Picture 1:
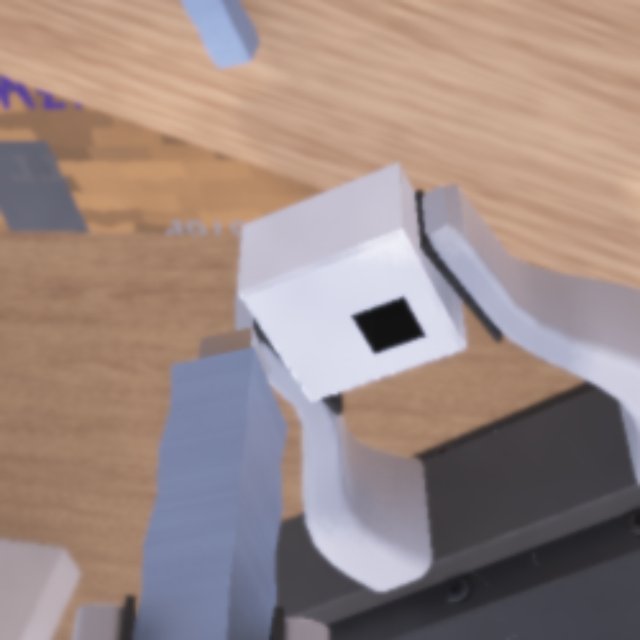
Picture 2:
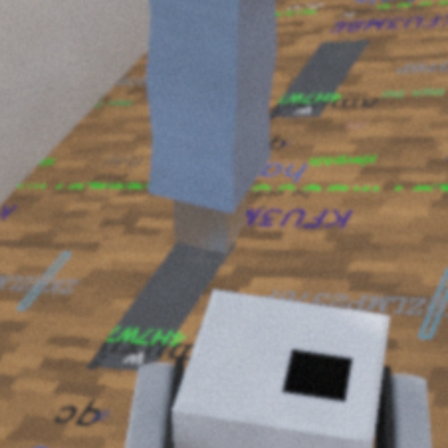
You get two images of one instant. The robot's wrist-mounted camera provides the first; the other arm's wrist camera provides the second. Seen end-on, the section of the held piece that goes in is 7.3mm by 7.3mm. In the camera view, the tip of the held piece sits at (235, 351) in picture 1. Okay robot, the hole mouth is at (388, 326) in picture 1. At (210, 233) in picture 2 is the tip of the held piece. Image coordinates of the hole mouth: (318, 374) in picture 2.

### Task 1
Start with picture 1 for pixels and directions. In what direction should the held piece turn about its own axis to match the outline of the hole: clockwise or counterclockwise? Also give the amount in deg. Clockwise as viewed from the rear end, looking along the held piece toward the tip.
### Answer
counterclockwise, 9 degrees
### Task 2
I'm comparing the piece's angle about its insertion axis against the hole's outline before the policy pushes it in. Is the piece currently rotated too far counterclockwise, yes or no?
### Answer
No.
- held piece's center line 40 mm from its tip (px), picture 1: (211, 577)
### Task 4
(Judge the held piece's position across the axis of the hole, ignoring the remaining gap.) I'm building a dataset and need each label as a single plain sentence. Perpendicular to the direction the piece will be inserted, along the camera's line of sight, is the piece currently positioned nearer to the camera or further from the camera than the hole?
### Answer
It is positioned nearer to the camera.
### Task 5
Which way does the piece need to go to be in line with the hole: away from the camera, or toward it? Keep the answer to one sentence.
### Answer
It needs to go away from the camera.
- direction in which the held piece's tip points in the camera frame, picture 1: [0.06, -0.71, 0.70]
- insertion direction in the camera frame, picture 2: [-0.06, 0.77, 0.63]
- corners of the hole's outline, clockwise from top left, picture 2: (291, 348), (353, 357), (346, 402), (281, 392)
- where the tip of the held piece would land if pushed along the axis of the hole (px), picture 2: (209, 292)
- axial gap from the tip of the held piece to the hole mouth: 10 mm
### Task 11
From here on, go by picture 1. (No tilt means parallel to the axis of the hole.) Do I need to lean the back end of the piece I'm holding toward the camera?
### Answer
No.
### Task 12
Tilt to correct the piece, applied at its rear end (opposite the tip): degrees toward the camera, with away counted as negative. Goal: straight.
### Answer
-2°
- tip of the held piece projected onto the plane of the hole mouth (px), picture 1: (239, 302)
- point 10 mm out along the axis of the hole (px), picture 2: (324, 316)
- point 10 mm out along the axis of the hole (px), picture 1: (390, 374)
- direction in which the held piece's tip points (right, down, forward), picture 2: [-0.07, 0.80, 0.60]
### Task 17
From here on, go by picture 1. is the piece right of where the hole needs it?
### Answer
no
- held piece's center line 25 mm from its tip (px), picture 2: (213, 60)
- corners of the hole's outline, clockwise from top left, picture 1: (350, 315), (404, 295), (427, 336), (374, 355)
